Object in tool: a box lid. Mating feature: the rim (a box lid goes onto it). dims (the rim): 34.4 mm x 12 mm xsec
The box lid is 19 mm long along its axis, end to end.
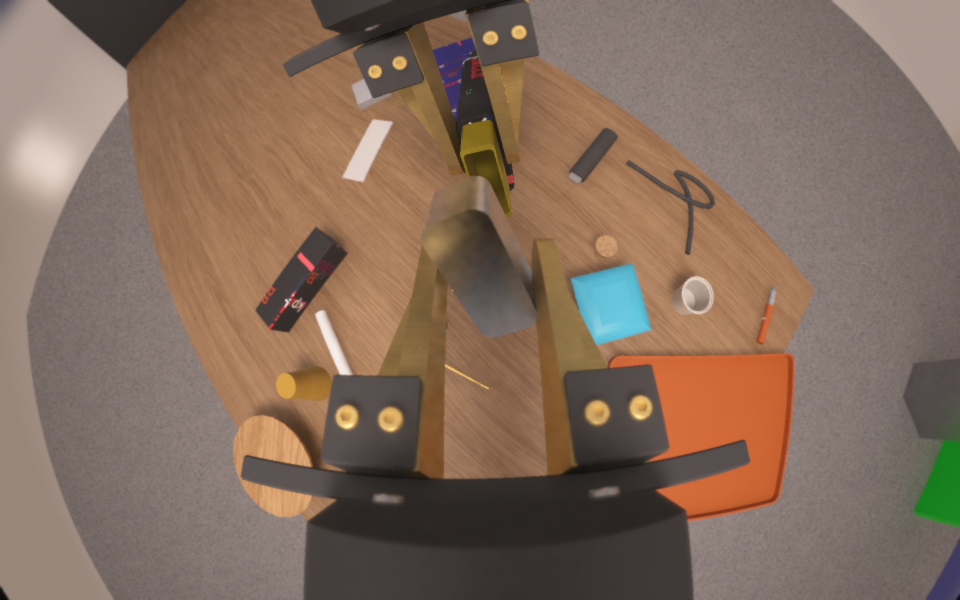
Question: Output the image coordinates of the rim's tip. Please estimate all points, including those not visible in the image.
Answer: (488, 185)
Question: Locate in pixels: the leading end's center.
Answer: (485, 240)
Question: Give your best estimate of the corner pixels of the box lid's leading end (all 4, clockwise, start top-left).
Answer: (425, 195), (483, 170), (535, 279), (485, 295)
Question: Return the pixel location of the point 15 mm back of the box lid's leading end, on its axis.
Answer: (484, 272)
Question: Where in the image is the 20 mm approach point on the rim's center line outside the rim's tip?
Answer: (489, 222)
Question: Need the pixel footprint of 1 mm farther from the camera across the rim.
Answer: 2.2
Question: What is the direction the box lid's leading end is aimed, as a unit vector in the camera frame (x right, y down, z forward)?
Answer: [0.01, -0.65, 0.76]
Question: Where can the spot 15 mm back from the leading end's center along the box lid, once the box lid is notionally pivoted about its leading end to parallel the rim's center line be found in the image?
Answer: (485, 281)
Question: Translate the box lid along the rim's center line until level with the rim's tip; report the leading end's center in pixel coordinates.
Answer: (483, 173)
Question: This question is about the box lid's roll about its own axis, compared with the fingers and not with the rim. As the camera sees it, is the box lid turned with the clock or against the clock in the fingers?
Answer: against
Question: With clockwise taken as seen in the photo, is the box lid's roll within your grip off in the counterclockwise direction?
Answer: Yes
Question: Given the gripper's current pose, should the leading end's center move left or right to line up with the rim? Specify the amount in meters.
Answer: Right, 0.0015 m
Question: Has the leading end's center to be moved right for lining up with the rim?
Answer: Yes
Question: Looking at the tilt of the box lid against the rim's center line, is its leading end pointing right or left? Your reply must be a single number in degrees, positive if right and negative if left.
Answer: 1
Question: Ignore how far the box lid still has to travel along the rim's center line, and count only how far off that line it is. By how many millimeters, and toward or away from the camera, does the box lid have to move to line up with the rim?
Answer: 5.6 mm away from the camera.
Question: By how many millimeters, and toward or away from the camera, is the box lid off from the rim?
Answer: 5.6 mm toward the camera.
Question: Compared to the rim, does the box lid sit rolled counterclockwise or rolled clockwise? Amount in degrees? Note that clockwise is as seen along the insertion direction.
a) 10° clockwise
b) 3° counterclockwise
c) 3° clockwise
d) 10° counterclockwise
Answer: d
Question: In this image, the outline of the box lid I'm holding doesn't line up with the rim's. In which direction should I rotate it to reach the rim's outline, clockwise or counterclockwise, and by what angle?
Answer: Clockwise, 10°.
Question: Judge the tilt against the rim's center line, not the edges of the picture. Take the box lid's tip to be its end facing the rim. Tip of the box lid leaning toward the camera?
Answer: No
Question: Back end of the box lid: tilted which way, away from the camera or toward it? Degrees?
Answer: Toward the camera, 13°
